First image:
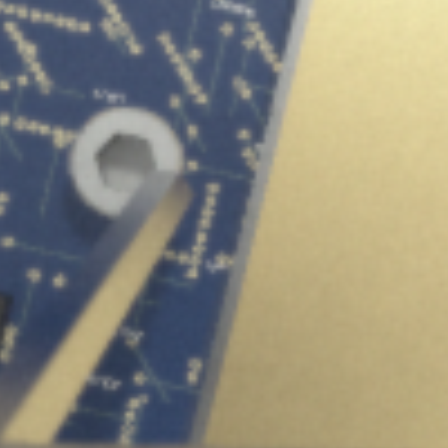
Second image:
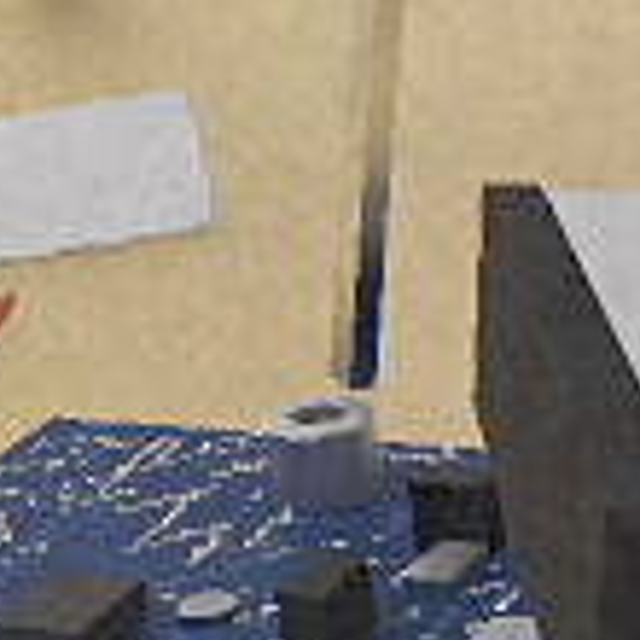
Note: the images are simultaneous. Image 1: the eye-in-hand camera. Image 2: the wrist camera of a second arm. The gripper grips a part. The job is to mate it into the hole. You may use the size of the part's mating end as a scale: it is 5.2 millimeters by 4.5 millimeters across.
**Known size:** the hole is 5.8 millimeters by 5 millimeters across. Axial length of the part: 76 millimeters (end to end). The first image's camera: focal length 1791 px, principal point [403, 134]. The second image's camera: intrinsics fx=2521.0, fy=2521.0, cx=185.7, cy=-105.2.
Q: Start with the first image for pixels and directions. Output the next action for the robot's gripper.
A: Swing the part's tail end 5° right and 13° up in the image, pivoting on its tip. Twist it 13° clockwise, as seen from its tail end. Shift the part 3.8 mm left and 2.9 mm up in the image. Then guide it straight in.
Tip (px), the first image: [166, 194]
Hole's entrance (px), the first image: [125, 162]
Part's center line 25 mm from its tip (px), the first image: [121, 260]
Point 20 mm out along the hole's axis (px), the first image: [108, 153]
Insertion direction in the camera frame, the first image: [-0.08, 0.05, 1.00]
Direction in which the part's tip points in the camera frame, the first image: [0.01, -0.17, 0.98]
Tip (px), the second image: [355, 379]
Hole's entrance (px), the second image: [317, 413]
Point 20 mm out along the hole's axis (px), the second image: [286, 206]
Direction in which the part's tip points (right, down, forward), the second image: [-0.04, 0.95, 0.30]
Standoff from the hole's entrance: 1.7 mm
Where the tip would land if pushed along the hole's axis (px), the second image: [358, 396]
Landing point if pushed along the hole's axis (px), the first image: [167, 194]
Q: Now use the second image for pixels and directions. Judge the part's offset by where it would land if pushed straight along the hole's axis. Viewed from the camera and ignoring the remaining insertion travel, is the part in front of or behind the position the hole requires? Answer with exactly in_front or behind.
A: behind
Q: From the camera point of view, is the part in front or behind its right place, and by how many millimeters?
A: Behind, 2.7 mm
